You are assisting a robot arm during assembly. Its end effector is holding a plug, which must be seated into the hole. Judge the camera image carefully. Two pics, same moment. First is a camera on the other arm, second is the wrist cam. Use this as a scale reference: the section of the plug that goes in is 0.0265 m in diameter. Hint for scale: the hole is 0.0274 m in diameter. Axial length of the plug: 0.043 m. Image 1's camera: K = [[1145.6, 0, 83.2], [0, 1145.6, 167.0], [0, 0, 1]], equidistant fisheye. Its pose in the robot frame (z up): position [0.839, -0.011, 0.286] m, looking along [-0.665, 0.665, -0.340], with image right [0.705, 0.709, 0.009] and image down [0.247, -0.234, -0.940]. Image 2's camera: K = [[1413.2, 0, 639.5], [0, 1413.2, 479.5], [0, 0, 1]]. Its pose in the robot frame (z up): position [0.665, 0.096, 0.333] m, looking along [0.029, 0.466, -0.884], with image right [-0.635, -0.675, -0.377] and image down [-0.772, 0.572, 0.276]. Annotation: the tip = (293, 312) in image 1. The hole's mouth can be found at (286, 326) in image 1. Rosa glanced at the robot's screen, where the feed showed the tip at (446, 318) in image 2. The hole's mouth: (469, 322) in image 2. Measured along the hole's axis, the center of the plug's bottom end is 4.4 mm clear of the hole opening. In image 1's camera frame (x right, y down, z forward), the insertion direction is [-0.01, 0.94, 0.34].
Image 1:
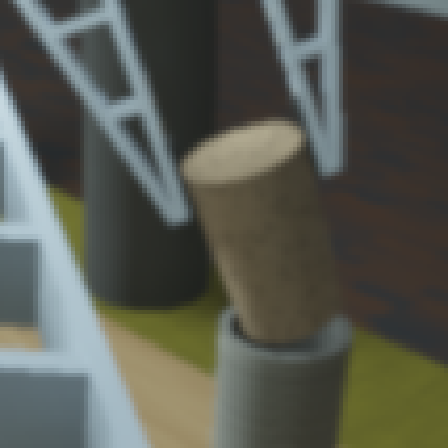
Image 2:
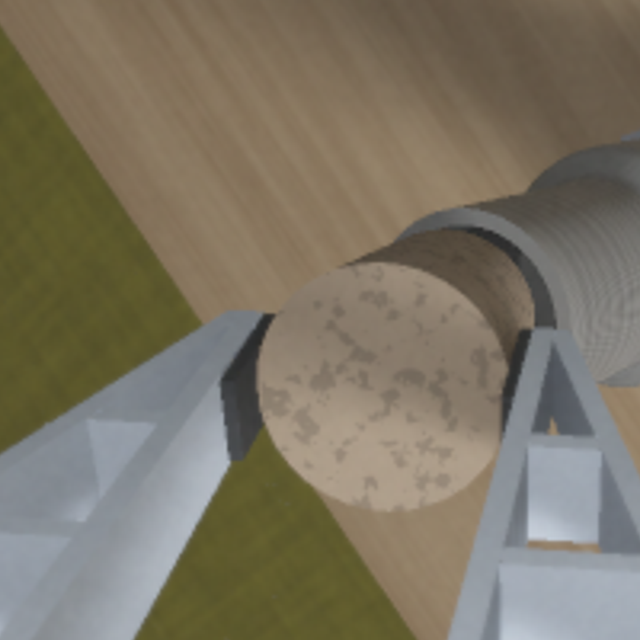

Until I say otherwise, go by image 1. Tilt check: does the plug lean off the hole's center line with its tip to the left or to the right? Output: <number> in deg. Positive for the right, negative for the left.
+20

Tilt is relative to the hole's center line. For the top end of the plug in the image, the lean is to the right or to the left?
left

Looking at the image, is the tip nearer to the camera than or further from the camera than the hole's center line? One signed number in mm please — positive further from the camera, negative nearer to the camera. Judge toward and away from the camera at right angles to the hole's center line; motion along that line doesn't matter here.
-1.0

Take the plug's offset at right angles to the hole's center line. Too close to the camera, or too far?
Too close.

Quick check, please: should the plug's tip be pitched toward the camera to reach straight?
Yes

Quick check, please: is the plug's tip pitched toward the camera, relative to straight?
No
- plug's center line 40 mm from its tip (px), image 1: (245, 163)
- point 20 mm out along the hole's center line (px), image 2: (394, 350)
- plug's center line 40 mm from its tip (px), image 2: (388, 384)
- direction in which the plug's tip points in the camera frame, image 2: [0.03, -0.29, 0.96]
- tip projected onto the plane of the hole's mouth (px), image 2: (462, 312)
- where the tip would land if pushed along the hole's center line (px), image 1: (291, 329)

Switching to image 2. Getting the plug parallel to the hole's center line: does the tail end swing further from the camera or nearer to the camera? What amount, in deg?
further, 19°

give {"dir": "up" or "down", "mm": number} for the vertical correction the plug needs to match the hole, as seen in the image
{"dir": "down", "mm": 1.6}

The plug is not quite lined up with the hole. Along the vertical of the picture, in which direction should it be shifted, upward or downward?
Downward
